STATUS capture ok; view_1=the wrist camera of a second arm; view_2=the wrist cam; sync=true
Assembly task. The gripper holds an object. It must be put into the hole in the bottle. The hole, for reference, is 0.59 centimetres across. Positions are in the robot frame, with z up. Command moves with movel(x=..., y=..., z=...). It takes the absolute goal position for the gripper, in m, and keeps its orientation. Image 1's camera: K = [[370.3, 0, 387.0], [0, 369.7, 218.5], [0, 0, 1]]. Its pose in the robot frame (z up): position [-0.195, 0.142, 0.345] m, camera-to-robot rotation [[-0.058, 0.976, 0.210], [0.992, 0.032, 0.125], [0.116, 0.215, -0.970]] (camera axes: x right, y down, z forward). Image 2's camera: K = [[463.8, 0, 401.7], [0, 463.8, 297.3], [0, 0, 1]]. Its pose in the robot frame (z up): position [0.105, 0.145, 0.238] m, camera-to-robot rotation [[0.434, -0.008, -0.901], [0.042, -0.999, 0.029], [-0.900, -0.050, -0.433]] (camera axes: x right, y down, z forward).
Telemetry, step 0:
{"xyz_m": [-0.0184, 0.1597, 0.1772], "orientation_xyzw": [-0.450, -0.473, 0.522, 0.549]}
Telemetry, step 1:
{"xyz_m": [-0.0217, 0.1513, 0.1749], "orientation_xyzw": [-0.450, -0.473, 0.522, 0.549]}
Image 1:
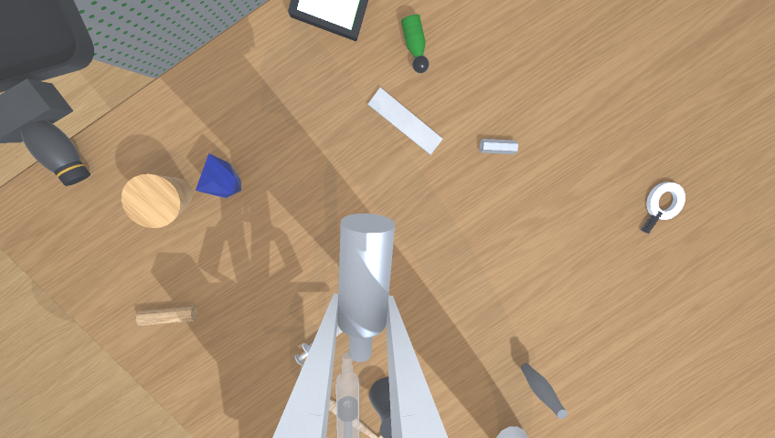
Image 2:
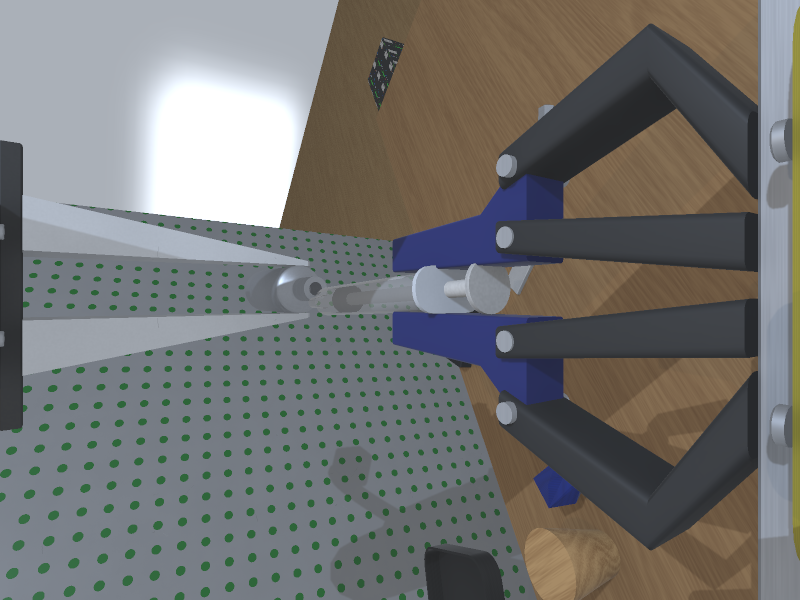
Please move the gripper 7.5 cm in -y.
movel(x=-0.0217, y=0.0763, z=0.1749)
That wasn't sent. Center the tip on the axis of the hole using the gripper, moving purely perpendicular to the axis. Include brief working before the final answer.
Now at [-0.0217, 0.1513, 0.1749]
Move by [-0.0001, 0.0062, -0.0008]
x: -0.0217 - 0.0001 = -0.0218
y: 0.1513 + 0.0062 = 0.1575
z: 0.1749 - 0.0008 = 0.1741
Final answer: movel(x=-0.0218, y=0.1575, z=0.1741)
